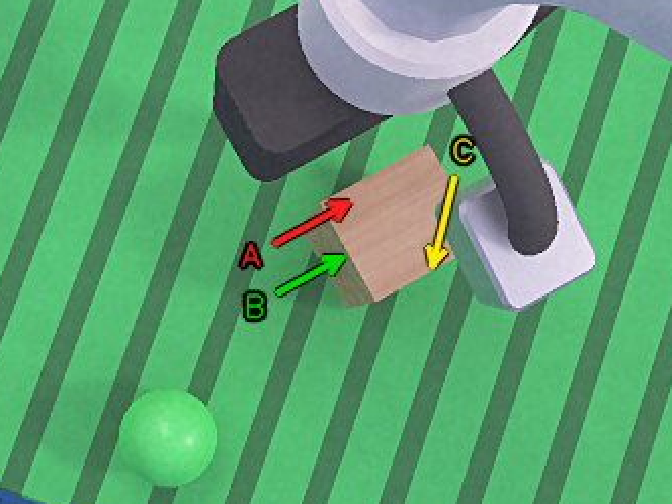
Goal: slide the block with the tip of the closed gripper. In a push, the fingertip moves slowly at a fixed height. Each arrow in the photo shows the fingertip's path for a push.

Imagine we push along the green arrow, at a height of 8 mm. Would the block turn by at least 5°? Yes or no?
No
